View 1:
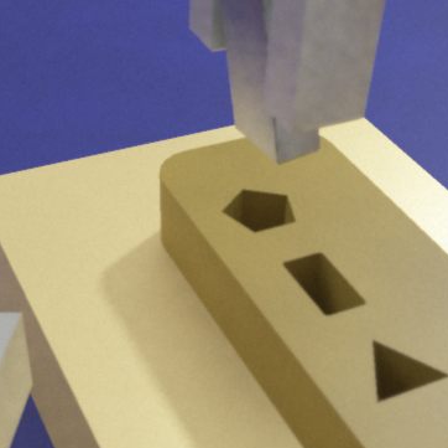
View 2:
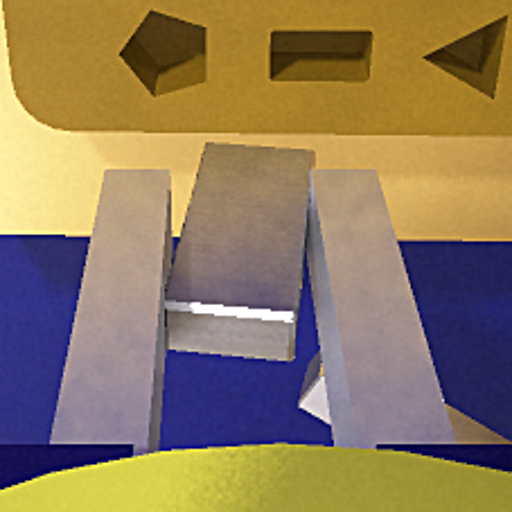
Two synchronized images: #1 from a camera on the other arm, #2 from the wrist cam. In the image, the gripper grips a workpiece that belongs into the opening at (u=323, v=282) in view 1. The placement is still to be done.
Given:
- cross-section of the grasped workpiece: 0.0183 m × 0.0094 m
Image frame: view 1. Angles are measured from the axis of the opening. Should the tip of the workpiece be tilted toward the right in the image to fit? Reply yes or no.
no
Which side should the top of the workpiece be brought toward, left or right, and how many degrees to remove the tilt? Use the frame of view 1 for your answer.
Right, 9°
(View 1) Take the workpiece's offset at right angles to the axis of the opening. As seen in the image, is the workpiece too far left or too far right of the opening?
Too far left
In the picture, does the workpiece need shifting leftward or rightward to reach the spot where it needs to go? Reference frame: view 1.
It needs shifting rightward.
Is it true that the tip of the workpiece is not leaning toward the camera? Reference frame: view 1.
No
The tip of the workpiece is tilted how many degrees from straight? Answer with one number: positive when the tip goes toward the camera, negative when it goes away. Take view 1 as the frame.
+2°
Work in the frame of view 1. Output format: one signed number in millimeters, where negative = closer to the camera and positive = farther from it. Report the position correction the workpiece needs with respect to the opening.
-5.4
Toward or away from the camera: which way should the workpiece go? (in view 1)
Toward the camera
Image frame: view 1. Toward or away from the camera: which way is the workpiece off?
Away from the camera
